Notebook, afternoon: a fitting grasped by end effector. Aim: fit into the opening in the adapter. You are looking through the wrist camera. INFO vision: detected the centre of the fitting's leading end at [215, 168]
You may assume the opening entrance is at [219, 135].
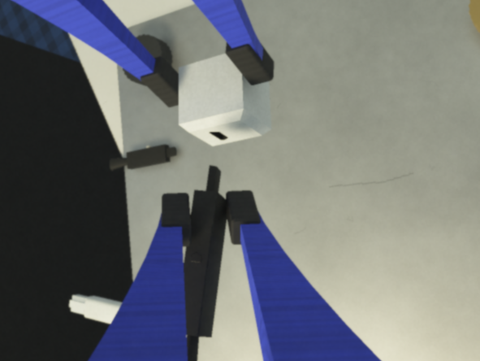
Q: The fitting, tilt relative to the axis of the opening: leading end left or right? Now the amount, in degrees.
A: Right, 9°
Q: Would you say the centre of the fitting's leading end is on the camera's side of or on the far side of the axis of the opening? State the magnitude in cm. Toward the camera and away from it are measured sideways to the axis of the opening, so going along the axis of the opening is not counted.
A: Camera's side, 1.24 cm
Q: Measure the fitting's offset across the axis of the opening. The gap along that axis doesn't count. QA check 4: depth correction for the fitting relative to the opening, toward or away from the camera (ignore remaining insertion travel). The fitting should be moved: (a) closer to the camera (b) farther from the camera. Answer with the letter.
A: b
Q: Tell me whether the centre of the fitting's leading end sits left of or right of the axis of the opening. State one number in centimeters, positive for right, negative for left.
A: -0.11
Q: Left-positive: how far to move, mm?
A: -1.1 mm
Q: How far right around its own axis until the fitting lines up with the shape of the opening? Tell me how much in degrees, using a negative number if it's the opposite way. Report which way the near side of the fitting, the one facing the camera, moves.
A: -15
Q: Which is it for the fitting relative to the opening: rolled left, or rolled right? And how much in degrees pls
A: Right, 15°
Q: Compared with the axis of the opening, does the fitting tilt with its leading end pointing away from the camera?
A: No
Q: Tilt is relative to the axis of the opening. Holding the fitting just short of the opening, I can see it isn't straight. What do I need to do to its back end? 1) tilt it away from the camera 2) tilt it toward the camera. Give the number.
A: 2
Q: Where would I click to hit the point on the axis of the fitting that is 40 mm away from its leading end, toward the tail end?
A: [193, 330]
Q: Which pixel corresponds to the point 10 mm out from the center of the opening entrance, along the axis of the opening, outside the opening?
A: [220, 169]
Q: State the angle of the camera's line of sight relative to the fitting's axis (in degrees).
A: 76°
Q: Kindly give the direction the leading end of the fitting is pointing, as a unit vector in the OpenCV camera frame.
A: [0.15, -0.95, 0.26]
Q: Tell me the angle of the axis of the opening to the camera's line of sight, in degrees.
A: 69°
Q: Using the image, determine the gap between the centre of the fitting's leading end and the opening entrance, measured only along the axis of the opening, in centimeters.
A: 1.38 cm
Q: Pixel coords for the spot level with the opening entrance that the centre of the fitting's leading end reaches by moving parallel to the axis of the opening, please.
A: [214, 118]
